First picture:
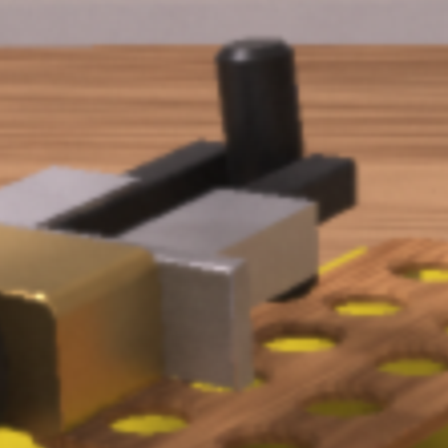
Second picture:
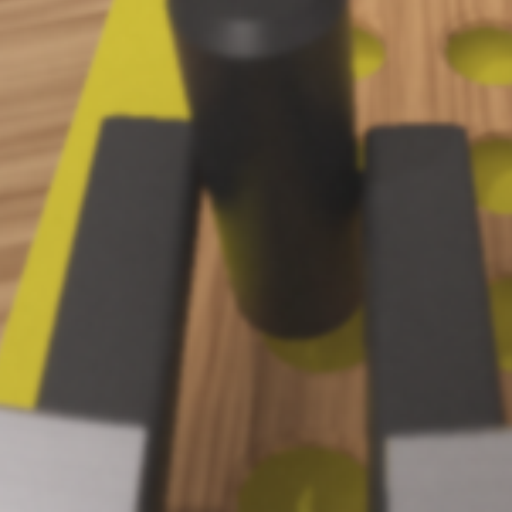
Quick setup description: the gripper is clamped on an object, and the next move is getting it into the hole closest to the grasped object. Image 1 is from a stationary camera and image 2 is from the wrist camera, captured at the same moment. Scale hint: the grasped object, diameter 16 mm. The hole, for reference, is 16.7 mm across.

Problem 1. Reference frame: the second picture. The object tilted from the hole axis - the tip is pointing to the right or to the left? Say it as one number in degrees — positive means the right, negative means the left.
4

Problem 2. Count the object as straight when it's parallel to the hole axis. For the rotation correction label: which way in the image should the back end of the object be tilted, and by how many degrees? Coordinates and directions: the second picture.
Right, 4°

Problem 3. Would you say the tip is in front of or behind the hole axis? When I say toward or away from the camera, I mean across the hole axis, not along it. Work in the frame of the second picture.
In front

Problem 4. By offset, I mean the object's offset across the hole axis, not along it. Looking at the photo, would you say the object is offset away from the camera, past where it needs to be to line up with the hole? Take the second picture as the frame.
No

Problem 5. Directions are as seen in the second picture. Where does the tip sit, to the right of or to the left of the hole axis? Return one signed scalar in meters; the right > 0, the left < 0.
-0.003
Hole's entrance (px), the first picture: x=299, y=335
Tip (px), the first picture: x=280, y=294
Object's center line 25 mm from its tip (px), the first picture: x=267, y=177
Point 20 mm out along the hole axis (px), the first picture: x=296, y=242
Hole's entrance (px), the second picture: x=322, y=314
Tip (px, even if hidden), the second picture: x=299, y=293
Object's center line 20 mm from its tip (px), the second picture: x=286, y=202
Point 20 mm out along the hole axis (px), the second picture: x=326, y=233
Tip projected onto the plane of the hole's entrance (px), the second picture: x=299, y=326
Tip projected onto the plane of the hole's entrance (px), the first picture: x=282, y=335

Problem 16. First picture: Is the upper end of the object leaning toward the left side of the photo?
Yes
